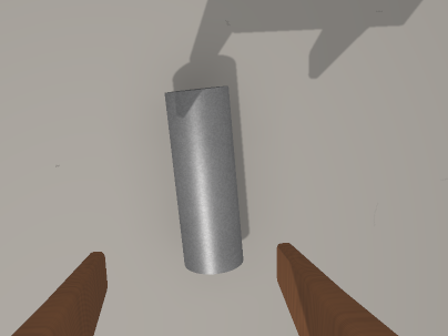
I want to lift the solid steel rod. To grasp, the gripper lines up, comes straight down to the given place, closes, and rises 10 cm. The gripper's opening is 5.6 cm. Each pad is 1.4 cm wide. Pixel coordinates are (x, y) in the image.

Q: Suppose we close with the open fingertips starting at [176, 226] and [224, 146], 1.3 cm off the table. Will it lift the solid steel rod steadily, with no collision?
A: No.
